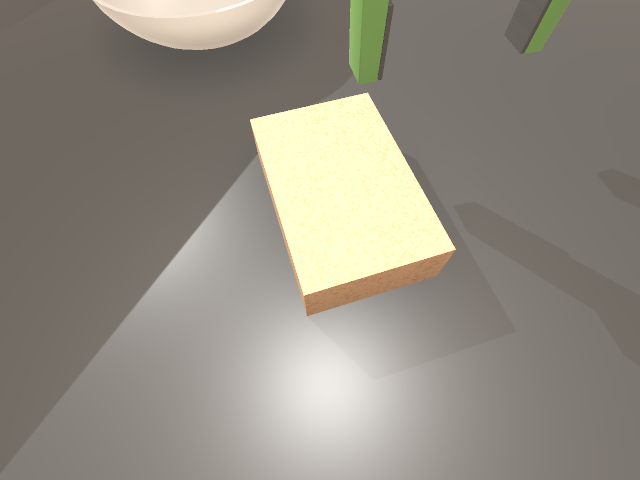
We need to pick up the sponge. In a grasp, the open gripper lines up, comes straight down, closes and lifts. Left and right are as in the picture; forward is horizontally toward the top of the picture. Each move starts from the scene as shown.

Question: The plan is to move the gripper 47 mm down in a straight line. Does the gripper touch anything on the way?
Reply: Yes

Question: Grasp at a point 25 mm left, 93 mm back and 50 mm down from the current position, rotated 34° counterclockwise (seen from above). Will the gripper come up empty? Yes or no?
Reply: Yes

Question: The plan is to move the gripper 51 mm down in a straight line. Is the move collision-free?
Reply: No

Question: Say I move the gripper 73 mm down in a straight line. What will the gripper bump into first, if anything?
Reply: The sponge
